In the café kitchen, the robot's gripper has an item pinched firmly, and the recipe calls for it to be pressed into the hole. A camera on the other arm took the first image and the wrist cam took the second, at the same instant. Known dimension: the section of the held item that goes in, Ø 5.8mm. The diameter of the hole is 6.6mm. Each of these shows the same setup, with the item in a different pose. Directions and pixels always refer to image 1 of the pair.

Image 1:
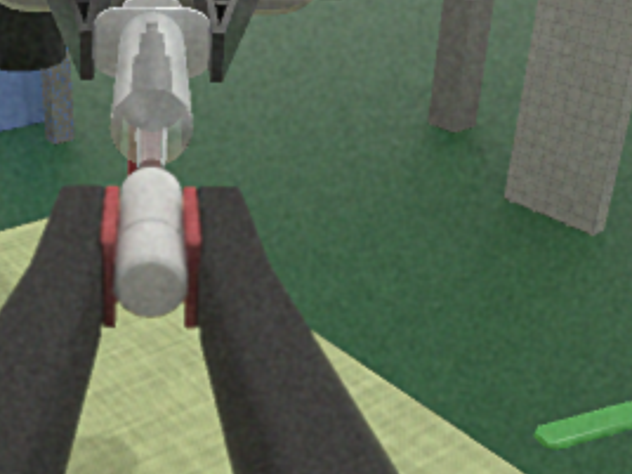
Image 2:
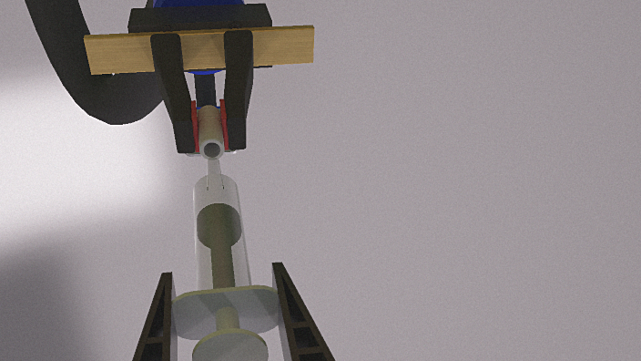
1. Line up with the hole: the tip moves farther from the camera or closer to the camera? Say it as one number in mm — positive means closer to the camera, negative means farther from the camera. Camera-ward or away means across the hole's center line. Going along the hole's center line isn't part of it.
0.0
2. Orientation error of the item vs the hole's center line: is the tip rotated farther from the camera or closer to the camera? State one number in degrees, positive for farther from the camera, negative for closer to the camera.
0

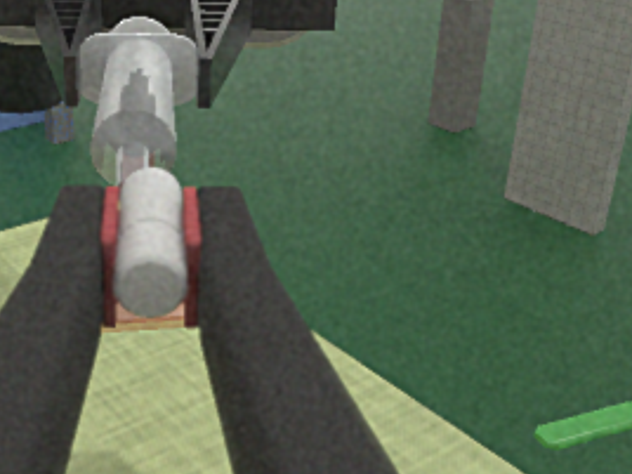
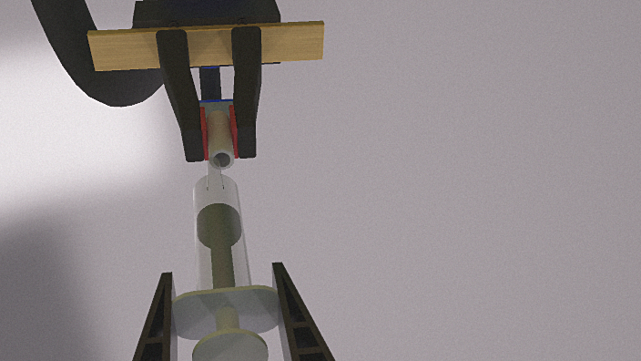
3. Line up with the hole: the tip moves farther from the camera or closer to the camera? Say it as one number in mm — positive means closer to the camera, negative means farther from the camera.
0.8
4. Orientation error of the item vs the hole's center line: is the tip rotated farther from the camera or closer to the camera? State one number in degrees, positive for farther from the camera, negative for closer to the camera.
-3

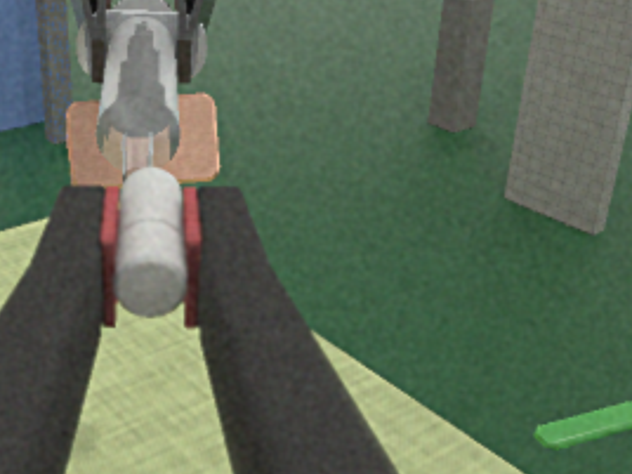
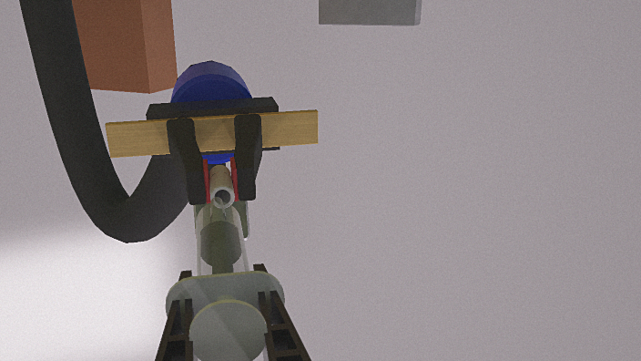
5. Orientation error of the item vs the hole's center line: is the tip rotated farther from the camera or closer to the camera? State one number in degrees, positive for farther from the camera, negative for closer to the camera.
0

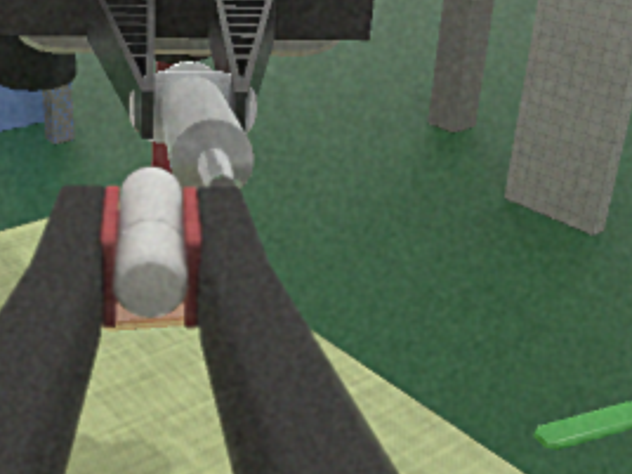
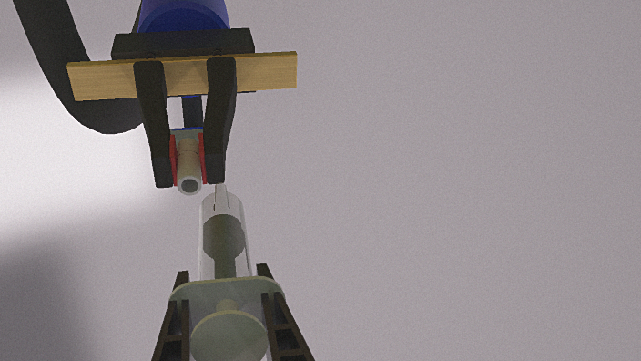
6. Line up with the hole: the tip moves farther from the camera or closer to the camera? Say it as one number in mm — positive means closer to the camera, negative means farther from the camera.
1.9
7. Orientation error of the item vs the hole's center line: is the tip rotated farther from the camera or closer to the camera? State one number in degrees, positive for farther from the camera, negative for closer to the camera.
-10

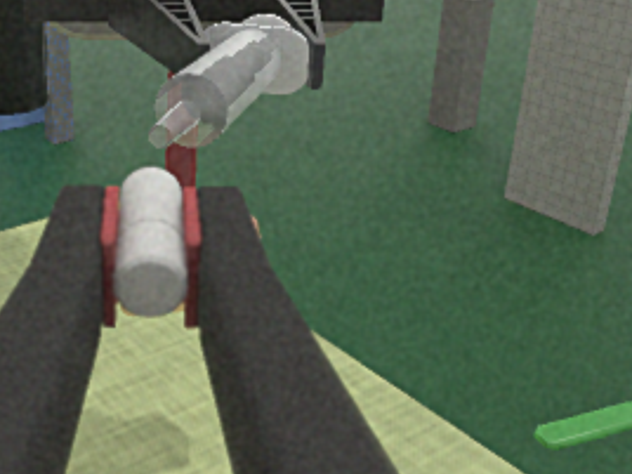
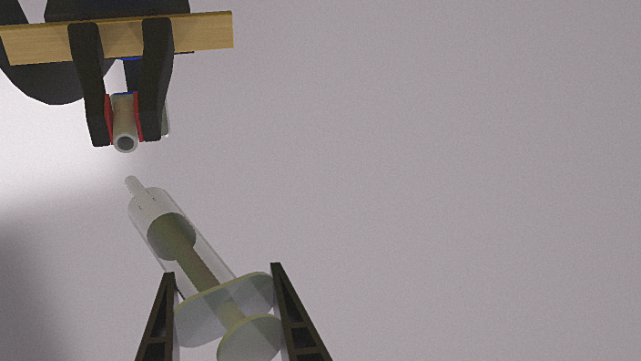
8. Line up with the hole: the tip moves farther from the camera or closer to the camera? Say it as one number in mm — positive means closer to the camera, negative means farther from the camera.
0.9
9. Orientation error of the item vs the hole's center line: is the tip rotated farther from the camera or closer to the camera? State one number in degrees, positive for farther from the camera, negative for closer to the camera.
-5
